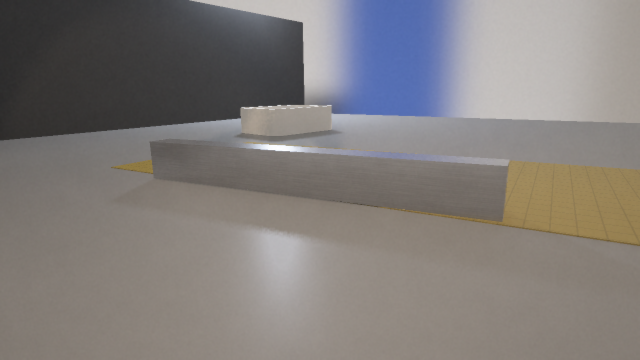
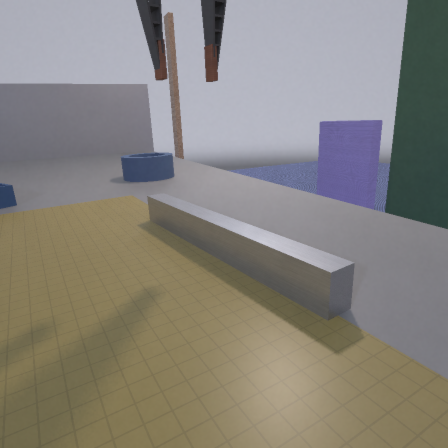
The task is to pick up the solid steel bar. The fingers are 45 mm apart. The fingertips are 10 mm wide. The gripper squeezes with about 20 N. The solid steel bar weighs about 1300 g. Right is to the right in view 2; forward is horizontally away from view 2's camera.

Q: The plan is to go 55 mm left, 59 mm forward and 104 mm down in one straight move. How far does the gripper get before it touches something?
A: All the way
